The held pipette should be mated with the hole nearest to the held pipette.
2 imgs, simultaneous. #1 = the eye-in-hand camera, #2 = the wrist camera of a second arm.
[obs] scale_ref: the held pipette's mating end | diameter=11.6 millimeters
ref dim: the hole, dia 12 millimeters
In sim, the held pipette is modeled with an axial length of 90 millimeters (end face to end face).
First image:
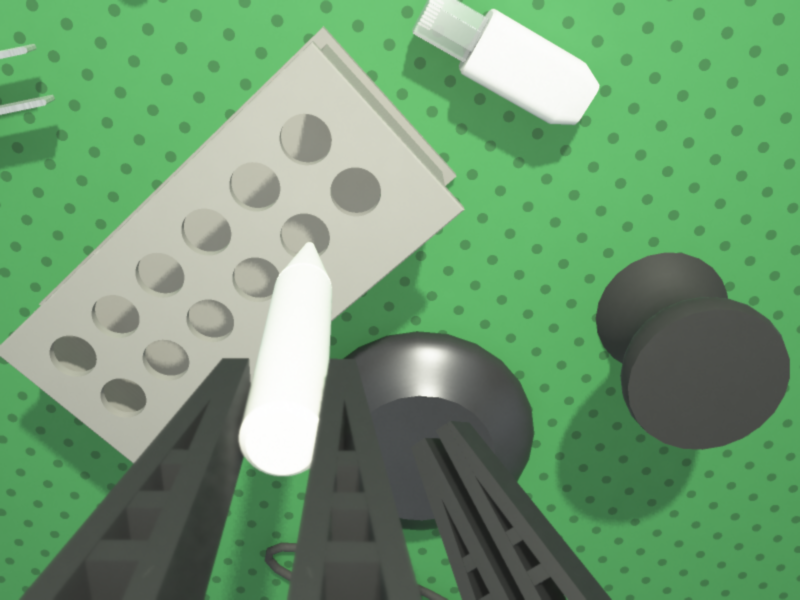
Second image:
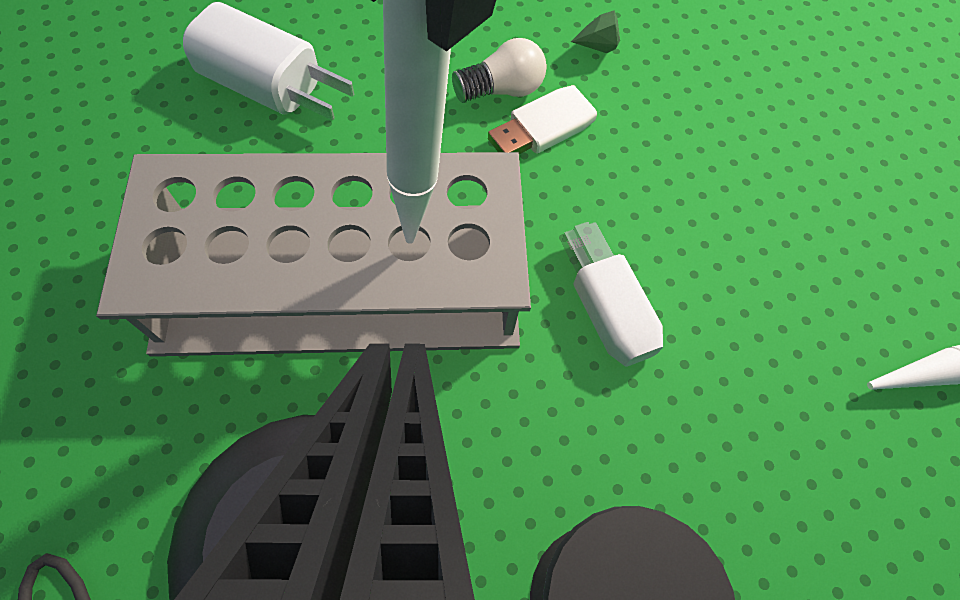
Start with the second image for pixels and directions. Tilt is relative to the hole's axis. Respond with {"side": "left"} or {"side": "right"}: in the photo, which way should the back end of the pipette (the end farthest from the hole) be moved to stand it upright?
{"side": "left"}
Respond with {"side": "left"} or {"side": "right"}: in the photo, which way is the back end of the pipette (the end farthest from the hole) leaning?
{"side": "right"}
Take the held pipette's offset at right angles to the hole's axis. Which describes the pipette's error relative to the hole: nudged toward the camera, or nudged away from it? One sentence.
It's nudged toward the camera.
